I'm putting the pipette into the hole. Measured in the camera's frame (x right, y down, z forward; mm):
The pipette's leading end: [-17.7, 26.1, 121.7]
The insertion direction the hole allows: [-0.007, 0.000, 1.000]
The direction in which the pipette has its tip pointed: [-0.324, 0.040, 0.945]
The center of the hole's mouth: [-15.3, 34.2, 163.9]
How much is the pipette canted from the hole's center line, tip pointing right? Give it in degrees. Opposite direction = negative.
-18
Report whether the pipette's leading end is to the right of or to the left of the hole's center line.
Left
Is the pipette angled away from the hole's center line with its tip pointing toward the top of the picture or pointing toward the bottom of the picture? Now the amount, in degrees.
2° down
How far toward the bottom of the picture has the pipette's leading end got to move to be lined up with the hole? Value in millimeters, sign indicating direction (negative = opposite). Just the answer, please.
8
